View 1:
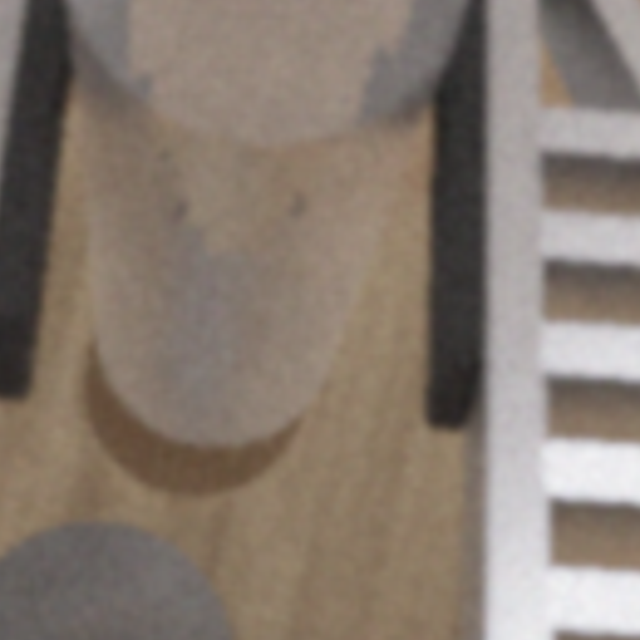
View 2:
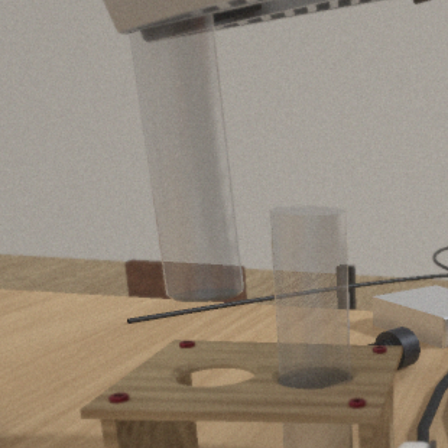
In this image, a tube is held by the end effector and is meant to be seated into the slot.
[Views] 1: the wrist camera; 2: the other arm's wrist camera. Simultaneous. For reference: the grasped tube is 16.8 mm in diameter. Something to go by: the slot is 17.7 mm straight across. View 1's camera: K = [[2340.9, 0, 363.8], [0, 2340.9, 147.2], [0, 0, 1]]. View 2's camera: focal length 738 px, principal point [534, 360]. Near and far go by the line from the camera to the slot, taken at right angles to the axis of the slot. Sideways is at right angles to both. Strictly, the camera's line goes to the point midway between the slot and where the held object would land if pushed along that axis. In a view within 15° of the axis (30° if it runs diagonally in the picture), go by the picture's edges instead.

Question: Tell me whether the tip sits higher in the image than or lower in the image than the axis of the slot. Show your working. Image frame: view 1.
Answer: Tip at [217, 330], slot at [195, 382]
Gap along the axis ≈ 18.9 mm
Pushed straight in, it lands at [215, 373]
Its miss has a component of 8.7 px toward the top of the picture
Scale that way ≈ 12.66 px/mm
Offset = 8.7 / 12.66 = 0.7 mm
=> Higher
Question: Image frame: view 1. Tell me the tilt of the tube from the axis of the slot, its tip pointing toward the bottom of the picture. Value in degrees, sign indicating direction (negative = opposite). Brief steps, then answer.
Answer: Tip at [217, 330]
50 mm back along its center line: [246, 115]
If it were straight, that would be at [223, 152]
The difference has a component of 37.8 px toward the top of the picture
At about 19.23 px/mm, that's 37.8 / 19.23 = 2.0 mm
Its upper end leans asin(2.0 / 50) = 2° that way, so its tip points toward the bottom of the picture
=> 2
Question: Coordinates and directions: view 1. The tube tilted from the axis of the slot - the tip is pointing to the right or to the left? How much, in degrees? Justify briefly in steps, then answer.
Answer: Tip at [217, 330]
50 mm back along its center line: [246, 115]
If it were straight, that would be at [223, 152]
The difference has a component of 22.2 px to the right
At about 19.95 px/mm, that's 22.2 / 19.95 = 1.1 mm
Its upper end leans asin(1.1 / 50) = 1° that way, so its tip points to the left
=> 1° left
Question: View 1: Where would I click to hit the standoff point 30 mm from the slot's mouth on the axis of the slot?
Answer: [194, 310]
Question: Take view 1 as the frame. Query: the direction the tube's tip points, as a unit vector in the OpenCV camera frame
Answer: [-0.09, 0.29, 0.95]
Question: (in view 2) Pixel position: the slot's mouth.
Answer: [215, 371]
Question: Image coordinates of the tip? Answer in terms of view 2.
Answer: [206, 295]
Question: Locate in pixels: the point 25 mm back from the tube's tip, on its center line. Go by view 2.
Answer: [192, 187]
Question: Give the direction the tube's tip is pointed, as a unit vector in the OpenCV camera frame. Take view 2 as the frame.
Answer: [-0.01, 0.95, 0.30]
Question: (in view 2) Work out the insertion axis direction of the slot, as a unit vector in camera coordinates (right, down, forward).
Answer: [-0.05, 0.95, 0.31]
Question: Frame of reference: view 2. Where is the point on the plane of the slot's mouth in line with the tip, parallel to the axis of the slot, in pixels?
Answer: [213, 370]
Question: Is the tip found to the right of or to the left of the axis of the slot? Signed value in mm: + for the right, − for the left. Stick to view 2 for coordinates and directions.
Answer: -0.5
